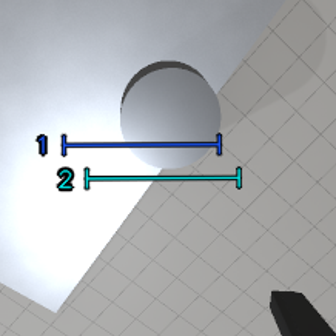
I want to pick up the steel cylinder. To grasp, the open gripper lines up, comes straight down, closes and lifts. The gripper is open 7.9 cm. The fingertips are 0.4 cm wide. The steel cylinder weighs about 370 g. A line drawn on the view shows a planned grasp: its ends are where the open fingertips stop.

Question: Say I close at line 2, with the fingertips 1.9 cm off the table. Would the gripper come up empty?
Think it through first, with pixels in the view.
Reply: Open fingertips: [86, 178] and [239, 177]
Way in: clear.
Between the pads: nothing. They close 0.5 cm to the side of it.
Answer: Yes
